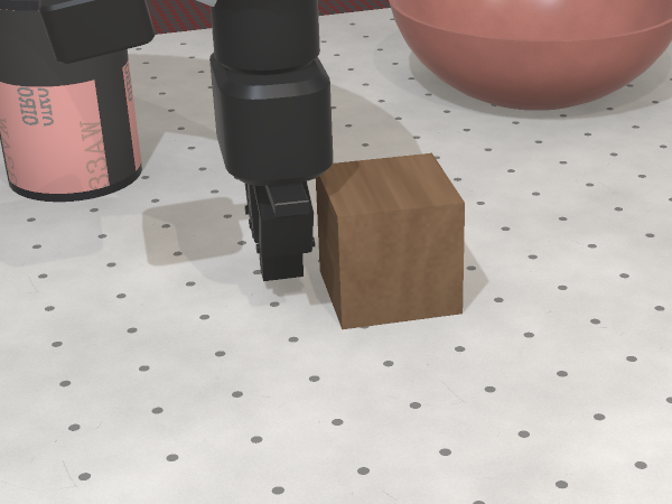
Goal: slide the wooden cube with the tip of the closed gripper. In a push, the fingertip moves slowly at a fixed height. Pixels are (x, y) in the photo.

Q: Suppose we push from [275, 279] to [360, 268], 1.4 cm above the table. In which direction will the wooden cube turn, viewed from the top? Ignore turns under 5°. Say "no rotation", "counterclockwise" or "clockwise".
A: no rotation
